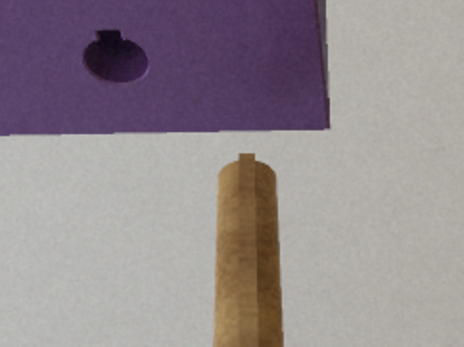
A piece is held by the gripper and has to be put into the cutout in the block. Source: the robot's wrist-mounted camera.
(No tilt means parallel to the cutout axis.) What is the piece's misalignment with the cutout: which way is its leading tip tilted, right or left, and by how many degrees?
Left, 4 degrees
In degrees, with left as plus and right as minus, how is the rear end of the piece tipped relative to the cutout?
-4°
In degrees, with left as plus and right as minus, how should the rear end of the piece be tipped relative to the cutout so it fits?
+4°
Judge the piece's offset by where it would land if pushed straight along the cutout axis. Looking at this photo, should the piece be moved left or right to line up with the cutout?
It should be moved left.
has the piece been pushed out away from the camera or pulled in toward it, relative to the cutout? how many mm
pushed out away from the camera, 7 mm
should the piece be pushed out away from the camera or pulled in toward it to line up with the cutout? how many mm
pulled in toward the camera, 7 mm
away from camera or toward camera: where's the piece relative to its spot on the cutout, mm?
away from camera, 7 mm
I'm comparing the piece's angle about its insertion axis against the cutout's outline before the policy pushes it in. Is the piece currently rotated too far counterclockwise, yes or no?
No.
